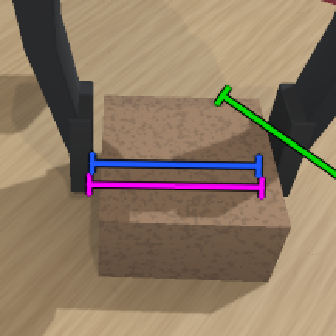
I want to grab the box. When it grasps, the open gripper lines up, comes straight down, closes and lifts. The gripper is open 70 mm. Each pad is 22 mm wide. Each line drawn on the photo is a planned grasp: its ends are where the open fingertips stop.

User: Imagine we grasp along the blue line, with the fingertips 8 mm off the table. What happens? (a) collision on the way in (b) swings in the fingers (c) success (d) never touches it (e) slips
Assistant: c
